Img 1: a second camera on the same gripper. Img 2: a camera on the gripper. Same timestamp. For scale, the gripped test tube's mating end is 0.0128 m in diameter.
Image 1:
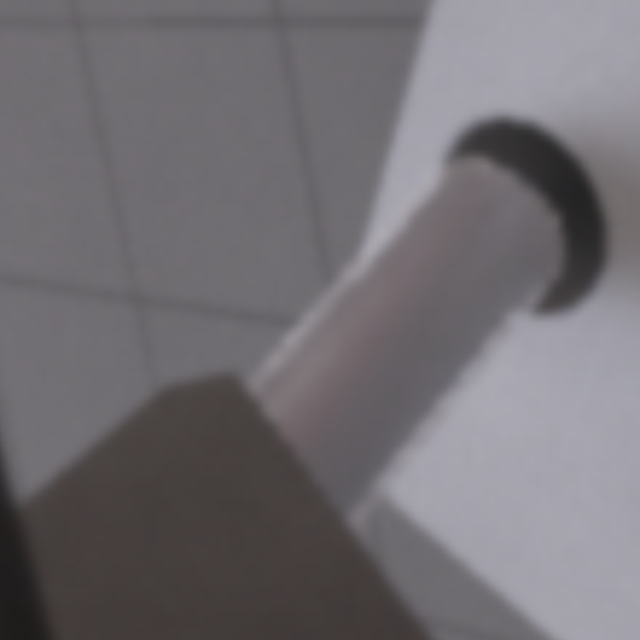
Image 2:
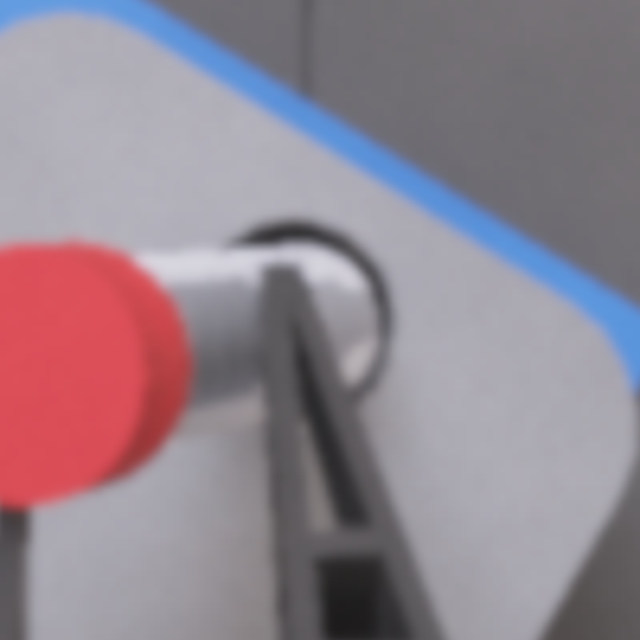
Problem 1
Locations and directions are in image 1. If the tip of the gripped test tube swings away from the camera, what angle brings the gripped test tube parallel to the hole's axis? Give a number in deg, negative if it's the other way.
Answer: 7

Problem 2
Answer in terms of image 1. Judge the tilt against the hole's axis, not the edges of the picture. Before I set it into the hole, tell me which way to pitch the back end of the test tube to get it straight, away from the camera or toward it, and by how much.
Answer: Toward the camera by 7°

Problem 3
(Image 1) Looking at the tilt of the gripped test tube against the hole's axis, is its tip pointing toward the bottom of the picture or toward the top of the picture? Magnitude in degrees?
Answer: Up, 20 degrees

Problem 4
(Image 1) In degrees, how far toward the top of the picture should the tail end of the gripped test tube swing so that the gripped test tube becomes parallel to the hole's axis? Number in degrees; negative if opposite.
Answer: 20

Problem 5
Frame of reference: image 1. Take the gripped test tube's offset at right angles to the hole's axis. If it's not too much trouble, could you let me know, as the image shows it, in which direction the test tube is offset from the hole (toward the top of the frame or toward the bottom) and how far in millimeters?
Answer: Toward the top of the frame, 1 mm

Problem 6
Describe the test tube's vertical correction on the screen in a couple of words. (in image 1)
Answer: Move it down

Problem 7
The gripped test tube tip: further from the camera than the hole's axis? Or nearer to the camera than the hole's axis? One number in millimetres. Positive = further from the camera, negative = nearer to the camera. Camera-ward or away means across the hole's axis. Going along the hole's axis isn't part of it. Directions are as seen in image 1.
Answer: 0

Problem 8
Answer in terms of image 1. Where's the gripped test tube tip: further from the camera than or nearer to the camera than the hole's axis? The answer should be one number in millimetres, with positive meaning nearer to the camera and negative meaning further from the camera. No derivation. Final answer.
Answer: 0
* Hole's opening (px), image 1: (519, 218)
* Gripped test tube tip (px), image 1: (500, 216)
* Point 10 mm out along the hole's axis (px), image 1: (438, 258)
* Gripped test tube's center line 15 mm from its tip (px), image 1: (398, 340)
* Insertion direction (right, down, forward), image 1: [0.72, -0.33, 0.61]
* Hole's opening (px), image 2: (294, 322)
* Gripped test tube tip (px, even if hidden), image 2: (306, 324)
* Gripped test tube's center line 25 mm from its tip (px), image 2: (205, 342)
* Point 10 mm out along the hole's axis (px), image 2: (301, 327)
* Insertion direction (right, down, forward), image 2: [-0.02, 0.15, 0.99]
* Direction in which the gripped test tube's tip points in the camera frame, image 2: [0.34, 0.13, 0.93]
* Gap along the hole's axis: 2 mm
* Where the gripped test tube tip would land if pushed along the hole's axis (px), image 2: (304, 323)
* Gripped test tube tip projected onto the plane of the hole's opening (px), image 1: (518, 207)

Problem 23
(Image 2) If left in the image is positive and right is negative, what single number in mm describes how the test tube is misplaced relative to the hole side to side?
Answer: -1 mm
